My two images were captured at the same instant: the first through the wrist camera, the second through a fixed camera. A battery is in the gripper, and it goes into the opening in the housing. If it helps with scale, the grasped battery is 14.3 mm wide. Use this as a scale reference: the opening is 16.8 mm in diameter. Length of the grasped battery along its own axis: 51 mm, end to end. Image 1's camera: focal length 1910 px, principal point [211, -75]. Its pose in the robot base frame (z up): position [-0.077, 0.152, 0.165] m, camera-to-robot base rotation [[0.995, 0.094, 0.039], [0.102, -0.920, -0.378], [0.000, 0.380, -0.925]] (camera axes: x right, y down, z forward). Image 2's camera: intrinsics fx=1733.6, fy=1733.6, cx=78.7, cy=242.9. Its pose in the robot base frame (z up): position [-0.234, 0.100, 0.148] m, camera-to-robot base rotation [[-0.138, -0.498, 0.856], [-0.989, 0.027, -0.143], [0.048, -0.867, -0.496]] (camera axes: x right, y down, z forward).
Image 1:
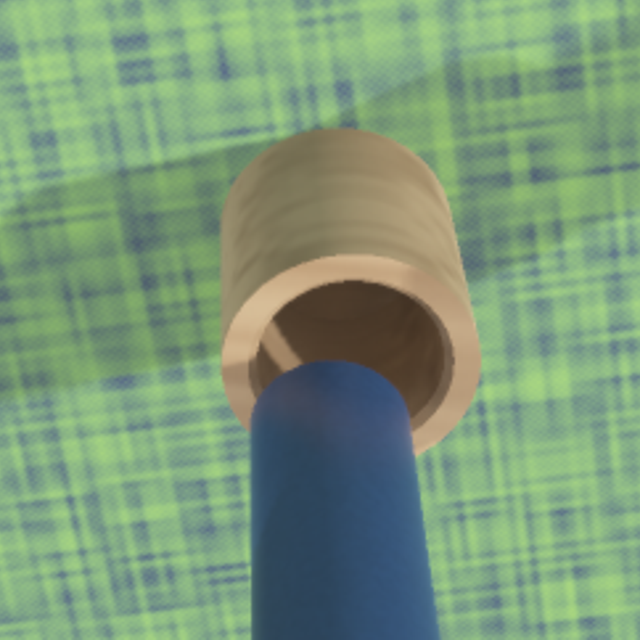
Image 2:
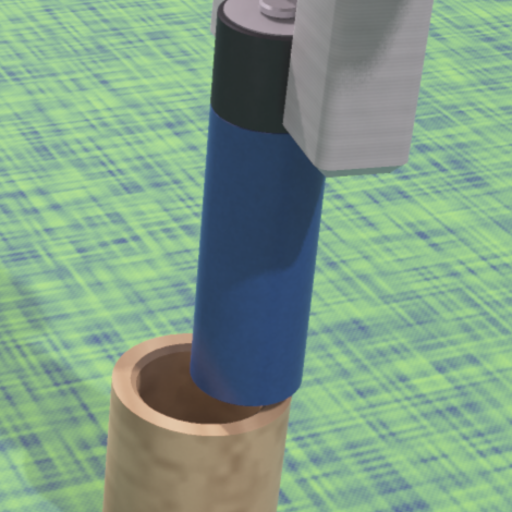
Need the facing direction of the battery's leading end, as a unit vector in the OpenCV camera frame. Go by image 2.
[-0.03, 0.86, 0.51]
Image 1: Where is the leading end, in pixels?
[329, 426]
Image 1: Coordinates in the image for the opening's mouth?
[351, 366]
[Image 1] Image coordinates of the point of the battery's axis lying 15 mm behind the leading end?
[337, 536]
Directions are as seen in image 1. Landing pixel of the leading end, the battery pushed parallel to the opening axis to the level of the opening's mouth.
[328, 413]
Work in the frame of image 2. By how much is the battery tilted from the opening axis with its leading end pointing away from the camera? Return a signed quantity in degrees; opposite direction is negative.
1
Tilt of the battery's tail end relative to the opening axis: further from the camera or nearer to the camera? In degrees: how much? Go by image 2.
1° nearer
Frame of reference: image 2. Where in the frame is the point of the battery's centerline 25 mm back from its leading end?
[262, 204]
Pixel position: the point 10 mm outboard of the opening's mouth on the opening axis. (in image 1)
[359, 436]
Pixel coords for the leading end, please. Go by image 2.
[245, 375]
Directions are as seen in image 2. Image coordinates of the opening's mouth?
[201, 382]
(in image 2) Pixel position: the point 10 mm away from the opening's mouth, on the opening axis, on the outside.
[208, 316]
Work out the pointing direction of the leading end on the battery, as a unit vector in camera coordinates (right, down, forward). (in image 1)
[0.01, -0.36, 0.93]
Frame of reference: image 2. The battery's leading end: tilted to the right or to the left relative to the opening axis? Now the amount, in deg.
1° right
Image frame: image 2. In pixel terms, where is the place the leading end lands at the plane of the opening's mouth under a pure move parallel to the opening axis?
[244, 386]
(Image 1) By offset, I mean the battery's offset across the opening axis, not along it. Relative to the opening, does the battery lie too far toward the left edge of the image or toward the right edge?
It lies too far toward the left edge.
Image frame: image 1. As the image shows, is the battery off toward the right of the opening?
No
